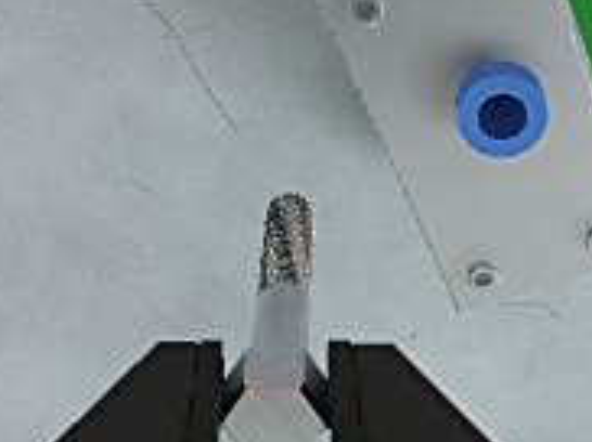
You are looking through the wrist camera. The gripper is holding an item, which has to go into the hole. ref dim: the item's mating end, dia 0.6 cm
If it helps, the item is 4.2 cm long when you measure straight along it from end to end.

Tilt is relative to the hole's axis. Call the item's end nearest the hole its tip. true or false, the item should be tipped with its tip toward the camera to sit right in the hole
true

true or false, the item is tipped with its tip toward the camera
false

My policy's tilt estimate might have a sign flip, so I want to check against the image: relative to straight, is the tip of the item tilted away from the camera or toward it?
The tip is tilted away from the camera.

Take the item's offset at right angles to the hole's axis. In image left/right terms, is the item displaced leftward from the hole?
Yes

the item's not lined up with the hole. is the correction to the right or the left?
to the right

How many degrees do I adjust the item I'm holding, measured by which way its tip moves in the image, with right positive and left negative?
5°

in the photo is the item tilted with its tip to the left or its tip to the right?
left

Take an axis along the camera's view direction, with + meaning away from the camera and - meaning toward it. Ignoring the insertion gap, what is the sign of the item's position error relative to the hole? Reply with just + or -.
+
